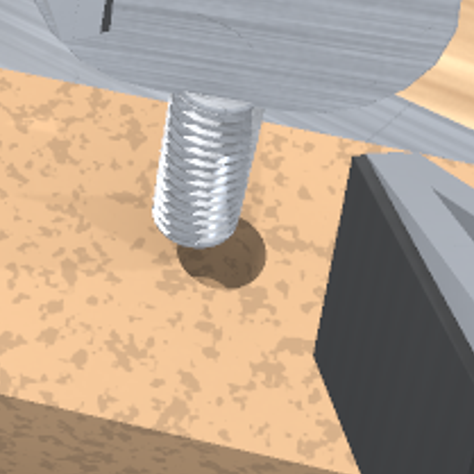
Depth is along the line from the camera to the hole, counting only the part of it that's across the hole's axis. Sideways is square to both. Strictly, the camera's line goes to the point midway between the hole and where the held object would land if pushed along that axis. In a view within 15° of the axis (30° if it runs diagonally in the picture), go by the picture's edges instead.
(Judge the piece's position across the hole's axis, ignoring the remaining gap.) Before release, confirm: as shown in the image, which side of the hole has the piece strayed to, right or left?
Left
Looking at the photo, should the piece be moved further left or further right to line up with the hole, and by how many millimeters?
Further right, 4.0 mm
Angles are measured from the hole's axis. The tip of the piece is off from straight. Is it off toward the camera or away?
toward
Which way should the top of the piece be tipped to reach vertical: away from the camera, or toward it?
toward
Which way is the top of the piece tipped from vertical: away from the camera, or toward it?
away
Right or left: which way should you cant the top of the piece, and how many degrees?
Right, 4 degrees
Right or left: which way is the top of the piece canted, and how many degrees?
Left, 4 degrees
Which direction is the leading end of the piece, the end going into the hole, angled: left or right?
right
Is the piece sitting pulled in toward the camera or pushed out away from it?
Pushed out away from the camera, 1.3 mm.
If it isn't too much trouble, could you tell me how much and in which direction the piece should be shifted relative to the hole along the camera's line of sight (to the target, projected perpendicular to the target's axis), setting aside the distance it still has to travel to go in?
1.3 mm toward the camera
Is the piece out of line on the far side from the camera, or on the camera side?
On the far side from the camera, 1.3 mm.
